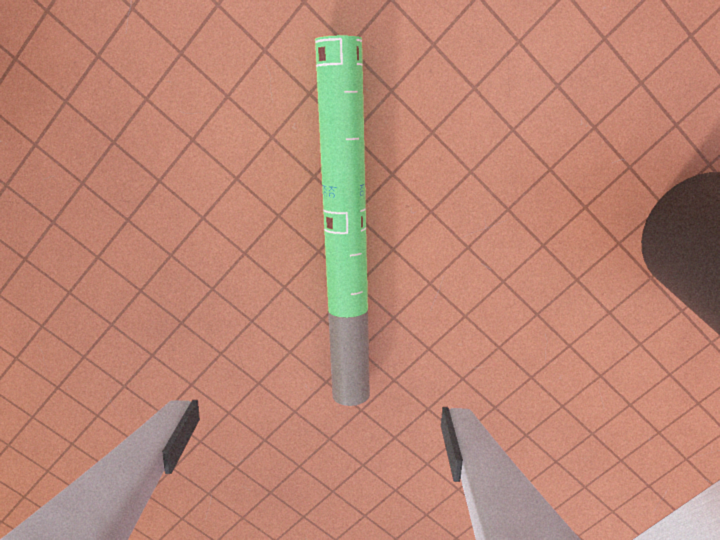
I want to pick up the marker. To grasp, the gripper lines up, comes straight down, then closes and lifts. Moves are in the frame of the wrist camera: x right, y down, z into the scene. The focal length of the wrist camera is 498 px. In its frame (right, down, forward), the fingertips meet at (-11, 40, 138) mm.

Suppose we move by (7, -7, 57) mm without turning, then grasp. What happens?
The fingers miss it, and close on air.

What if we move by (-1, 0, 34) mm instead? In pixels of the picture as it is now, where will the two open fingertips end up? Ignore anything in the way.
(227, 381) and (420, 387)

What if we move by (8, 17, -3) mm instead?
(225, 473) and (472, 480)

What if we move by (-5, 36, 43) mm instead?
(224, 473) and (408, 478)

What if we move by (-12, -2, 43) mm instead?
(206, 371) and (390, 376)

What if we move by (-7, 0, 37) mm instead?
(213, 379) and (403, 384)

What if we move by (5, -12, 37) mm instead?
(248, 345) and (438, 350)

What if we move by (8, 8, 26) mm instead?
(248, 411) and (452, 417)
